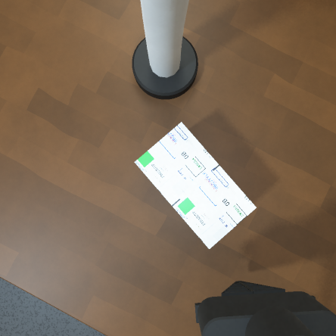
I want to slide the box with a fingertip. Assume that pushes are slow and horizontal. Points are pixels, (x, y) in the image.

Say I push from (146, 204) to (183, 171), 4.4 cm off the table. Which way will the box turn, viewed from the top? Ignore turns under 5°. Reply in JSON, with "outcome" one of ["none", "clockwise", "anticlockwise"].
{"outcome": "clockwise"}
